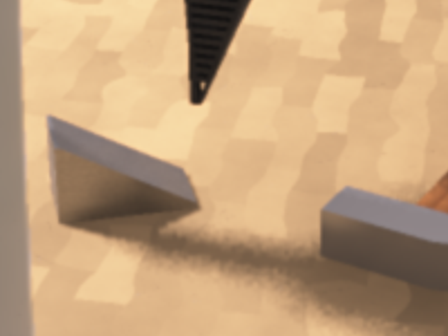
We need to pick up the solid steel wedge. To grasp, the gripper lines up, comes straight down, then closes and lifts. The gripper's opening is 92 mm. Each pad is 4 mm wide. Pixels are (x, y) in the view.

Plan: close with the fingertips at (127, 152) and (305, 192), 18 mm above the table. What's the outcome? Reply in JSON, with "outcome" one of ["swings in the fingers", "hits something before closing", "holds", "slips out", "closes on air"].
{"outcome": "hits something before closing"}
